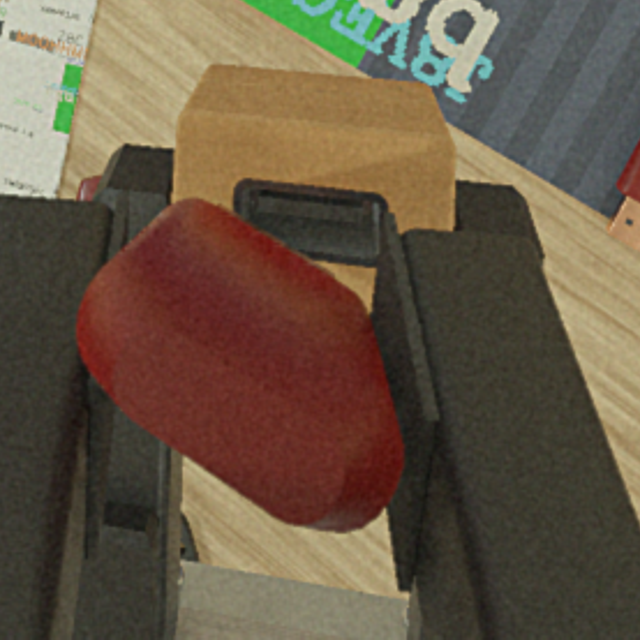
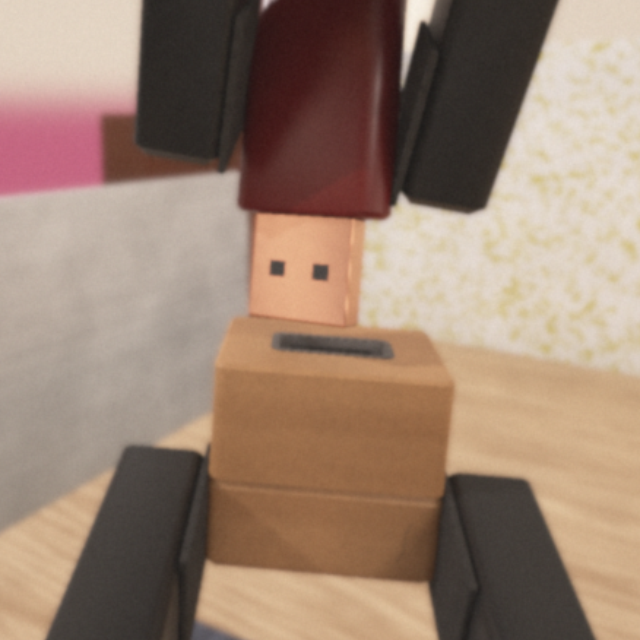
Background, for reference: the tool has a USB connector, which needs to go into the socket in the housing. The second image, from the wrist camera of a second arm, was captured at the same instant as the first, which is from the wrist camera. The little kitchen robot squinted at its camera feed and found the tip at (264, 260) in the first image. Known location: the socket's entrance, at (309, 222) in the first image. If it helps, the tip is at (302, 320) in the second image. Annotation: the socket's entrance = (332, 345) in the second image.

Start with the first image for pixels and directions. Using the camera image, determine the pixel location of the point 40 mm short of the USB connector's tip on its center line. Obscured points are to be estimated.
(235, 384)
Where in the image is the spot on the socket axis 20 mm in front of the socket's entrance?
(303, 313)
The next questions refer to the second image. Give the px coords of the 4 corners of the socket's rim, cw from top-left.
(279, 334), (382, 342), (387, 357), (278, 348)
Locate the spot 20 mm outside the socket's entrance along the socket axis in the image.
(346, 177)
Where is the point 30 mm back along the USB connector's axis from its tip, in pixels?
(323, 61)
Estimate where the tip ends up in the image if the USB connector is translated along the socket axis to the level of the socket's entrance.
(300, 350)
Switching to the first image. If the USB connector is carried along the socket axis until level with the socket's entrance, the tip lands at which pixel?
(266, 246)
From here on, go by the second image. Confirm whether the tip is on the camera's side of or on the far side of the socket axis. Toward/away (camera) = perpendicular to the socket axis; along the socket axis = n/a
camera's side
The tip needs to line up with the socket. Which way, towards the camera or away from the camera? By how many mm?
away, 3 mm
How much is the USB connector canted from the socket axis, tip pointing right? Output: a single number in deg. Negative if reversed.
0
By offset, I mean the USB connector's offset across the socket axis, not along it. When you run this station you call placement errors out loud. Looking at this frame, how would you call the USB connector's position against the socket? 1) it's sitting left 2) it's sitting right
1
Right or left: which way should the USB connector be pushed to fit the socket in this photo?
It should be pushed to the right.
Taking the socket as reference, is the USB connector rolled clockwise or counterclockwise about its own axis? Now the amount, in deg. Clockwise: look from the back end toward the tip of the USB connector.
clockwise, 24°
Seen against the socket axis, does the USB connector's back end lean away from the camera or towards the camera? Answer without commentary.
away
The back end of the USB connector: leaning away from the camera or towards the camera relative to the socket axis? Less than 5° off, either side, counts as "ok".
away
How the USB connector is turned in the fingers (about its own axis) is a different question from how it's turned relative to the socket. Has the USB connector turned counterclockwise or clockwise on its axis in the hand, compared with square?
clockwise
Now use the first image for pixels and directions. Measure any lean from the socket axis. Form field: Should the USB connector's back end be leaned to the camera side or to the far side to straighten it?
The back end should be leaned 11° to the far side.
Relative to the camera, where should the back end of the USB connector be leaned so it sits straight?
Away from the camera
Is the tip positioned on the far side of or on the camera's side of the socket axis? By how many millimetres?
far side, 3 mm
